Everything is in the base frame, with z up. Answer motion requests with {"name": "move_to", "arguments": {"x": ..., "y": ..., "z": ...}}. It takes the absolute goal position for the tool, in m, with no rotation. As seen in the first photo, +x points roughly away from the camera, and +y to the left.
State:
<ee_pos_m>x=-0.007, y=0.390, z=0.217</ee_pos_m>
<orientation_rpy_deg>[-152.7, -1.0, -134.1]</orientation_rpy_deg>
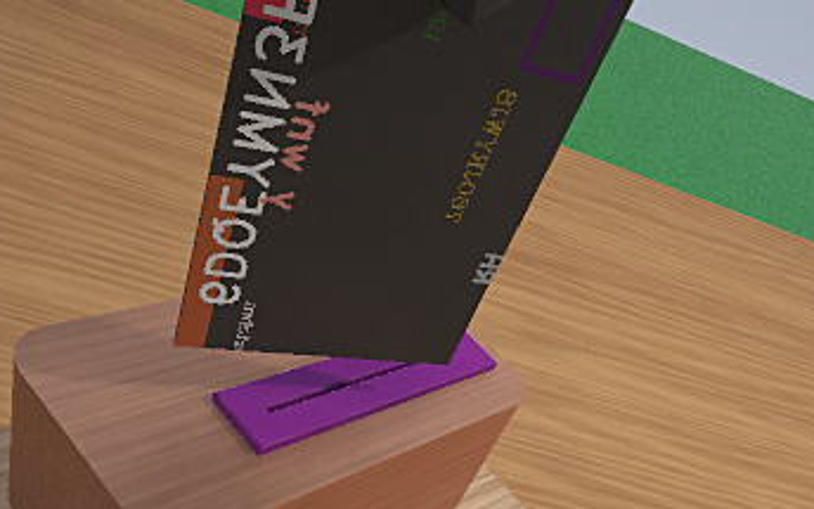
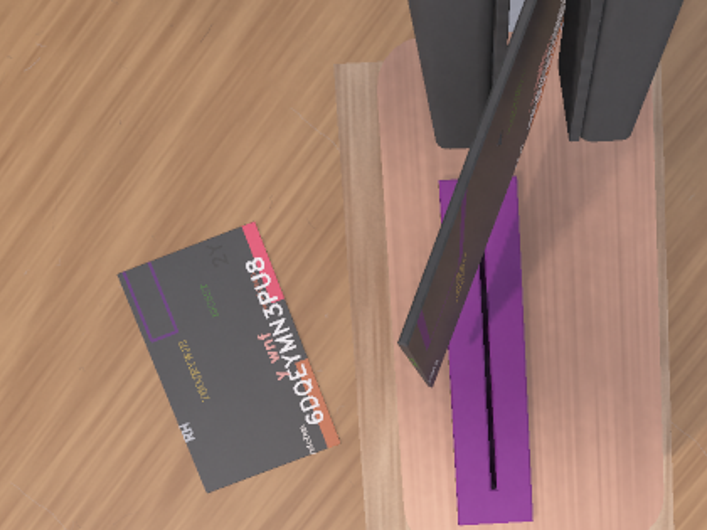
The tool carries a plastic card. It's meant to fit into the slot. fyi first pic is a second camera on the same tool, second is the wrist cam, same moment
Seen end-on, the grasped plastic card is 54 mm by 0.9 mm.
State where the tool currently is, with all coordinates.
x=-0.007, y=0.390, z=0.217

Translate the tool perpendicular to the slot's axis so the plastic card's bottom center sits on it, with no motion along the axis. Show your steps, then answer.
Now at x=-0.007, y=0.390, z=0.217
Move by x=0.013, y=-0.013, z=0.000
x: -0.007 + 0.013 = 0.006
y: 0.390 - 0.013 = 0.377
z: 0.217 + 0.000 = 0.217
Final answer: {"name": "move_to", "arguments": {"x": 0.006, "y": 0.377, "z": 0.217}}
